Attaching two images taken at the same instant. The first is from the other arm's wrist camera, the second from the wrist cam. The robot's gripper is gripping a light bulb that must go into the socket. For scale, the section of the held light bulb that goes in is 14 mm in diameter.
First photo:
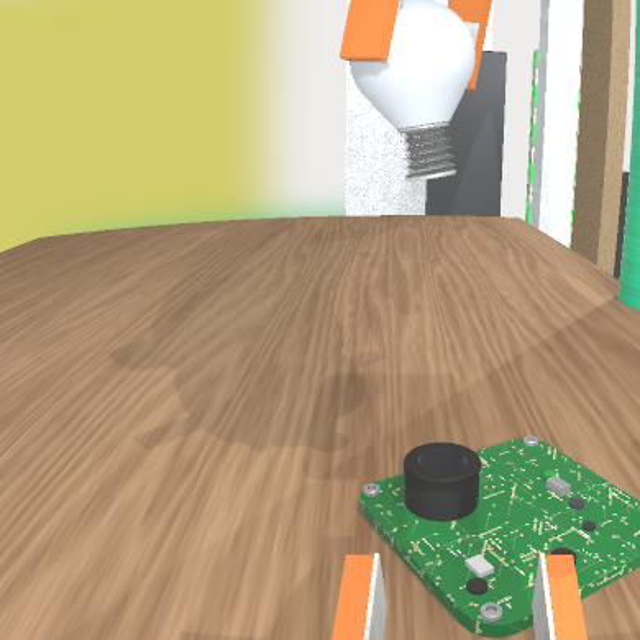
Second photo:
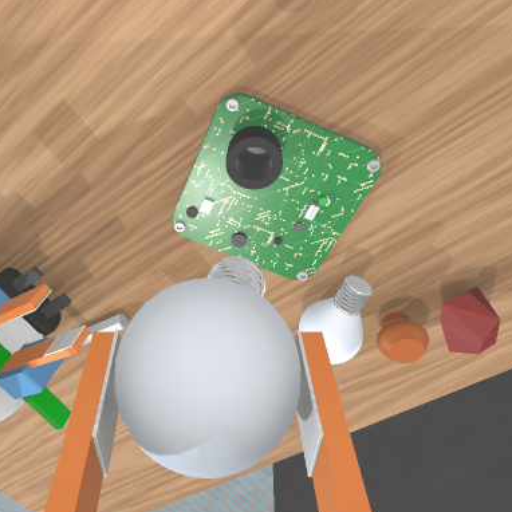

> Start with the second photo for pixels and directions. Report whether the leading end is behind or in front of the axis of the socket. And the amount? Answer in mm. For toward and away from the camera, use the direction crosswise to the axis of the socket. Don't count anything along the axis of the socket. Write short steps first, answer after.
The second photo: leading end at (237, 280), socket at (253, 164)
The first photo: leading end at (431, 177), socket at (442, 459)
Let g be the gap along the axis, d the offset away from the second photo's camera, and s the offset to the right in the second photo
s ≈ -3.5 mm
In the second photo it looks 28.2 mm out along the axis: 0.37 g + 0.93 d + 0.02 s = 28.2
In the first photo it looks 72.6 mm out along the axis: 0.87 g - 0.29 d + 0.41 s = 72.6
Solving: g = 84.1 mm, d = -3.1 mm
=> in front, 3.1 mm
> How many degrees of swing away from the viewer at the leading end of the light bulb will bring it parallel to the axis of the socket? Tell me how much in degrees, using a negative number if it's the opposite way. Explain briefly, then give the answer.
Leading end at (237, 280)
30 mm back along its center line: (210, 361)
If it were straight, that would be at (229, 380)
The difference has a component of 15.3 px toward the viewer
At about 3.91 px/mm, that's 15.3 / 3.91 = 3.9 mm
Its back end leans asin(3.9 / 30) = 7° that way, so its leading end points away from the viewer
=> -7
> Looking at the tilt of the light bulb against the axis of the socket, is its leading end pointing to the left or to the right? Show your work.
Leading end at (237, 280)
30 mm back along its center line: (210, 361)
If it were straight, that would be at (229, 380)
The difference has a component of 19.8 px to the left
At about 5.51 px/mm, that's 19.8 / 5.51 = 3.6 mm
Its back end leans asin(3.6 / 30) = 7° that way, so its leading end points to the right
=> right
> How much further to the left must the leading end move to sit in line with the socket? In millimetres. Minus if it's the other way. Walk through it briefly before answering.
Leading end at (237, 280), socket at (253, 164)
Gap along the axis ≈ 84.4 mm
Pushed straight in, it lands at (245, 156)
Its miss has a component of 8.6 px to the left
Scale that way ≈ 2.42 px/mm
Offset = 8.6 / 2.42 = 3.6 mm
=> -3.6
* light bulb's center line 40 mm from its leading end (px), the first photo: (407, 29)
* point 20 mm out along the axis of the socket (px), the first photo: (443, 400)
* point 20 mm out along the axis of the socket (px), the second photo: (253, 184)
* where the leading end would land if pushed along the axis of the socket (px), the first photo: (426, 461)
